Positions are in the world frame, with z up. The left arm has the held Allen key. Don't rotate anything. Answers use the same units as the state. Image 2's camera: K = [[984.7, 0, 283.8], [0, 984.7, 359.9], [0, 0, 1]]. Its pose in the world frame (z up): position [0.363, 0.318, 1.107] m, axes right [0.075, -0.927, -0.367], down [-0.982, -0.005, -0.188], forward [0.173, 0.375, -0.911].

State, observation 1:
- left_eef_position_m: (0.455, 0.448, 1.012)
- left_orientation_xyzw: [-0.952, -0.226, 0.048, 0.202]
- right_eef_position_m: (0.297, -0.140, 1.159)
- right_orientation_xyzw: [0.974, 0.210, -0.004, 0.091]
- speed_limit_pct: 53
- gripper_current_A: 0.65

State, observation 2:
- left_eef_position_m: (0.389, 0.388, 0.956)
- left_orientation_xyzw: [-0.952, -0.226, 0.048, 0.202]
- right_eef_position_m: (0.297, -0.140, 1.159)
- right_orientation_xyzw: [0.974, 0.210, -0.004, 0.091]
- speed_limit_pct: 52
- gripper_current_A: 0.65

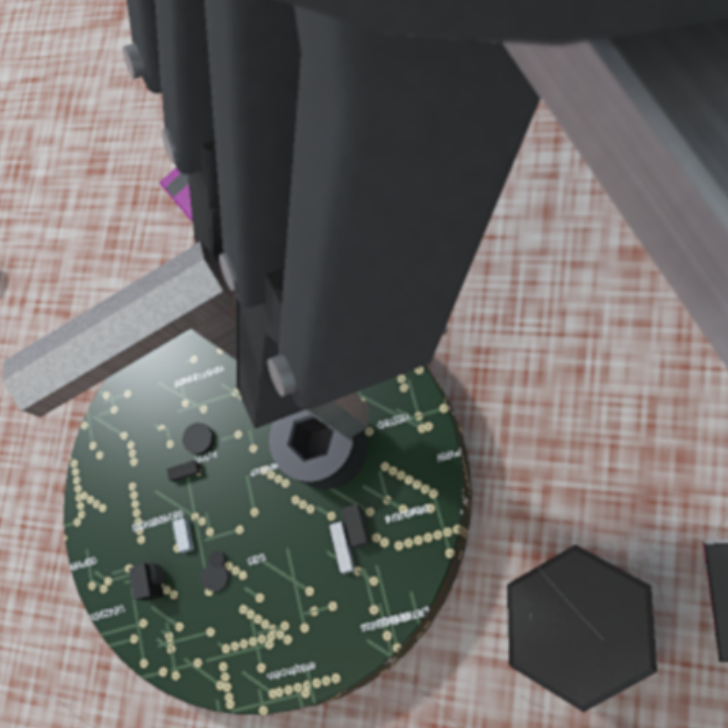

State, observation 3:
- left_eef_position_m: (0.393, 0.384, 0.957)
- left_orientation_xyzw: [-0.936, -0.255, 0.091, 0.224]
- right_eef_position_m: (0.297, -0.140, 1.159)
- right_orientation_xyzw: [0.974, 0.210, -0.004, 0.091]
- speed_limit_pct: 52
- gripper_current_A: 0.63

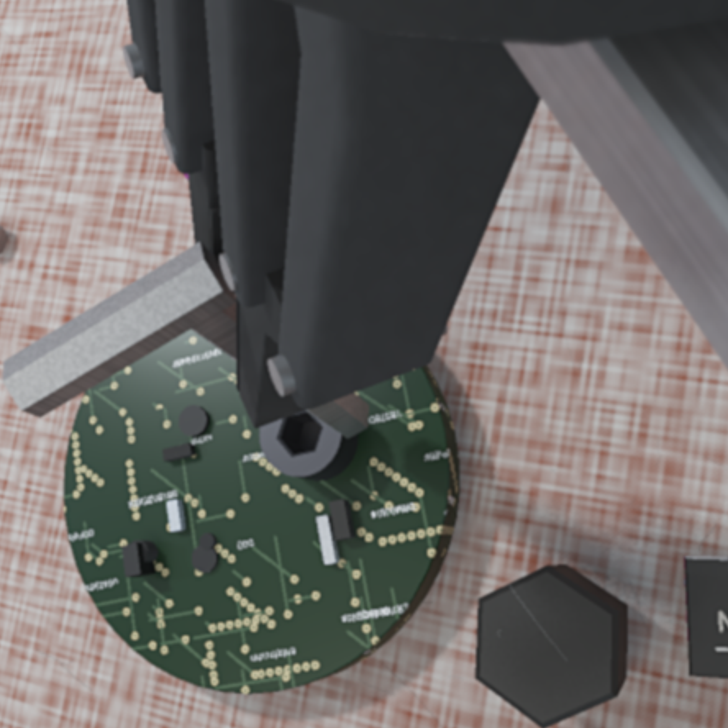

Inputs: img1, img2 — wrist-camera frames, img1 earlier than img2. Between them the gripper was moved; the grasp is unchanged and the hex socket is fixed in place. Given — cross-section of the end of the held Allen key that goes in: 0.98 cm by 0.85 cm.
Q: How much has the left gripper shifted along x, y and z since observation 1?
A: (-0.062, -0.064, -0.055)
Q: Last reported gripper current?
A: 0.63 A
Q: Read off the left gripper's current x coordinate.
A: 0.393
